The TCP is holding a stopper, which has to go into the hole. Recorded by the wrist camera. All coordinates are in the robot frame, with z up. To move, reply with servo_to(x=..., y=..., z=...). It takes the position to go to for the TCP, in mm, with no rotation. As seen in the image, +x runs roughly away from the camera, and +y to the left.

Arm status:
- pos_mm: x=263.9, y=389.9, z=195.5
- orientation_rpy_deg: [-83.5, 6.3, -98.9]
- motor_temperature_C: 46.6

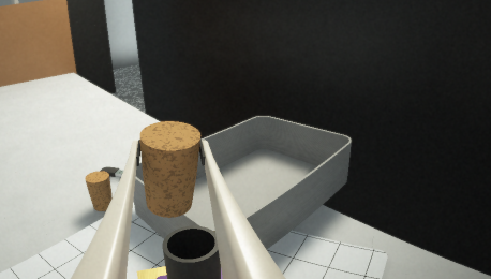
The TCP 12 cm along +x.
servo_to(x=383.9, y=389.9, z=195.5)
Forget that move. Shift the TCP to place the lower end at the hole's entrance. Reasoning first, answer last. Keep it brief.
Now at x=263.9, y=389.9, z=195.5
Move by x=-1.5, y=-9.6, z=-31.3
x: 263.9 - 1.5 = 262.4
y: 389.9 - 9.6 = 380.3
z: 195.5 - 31.3 = 164.2
=> servo_to(x=262.4, y=380.3, z=164.2)
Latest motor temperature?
46.6 C
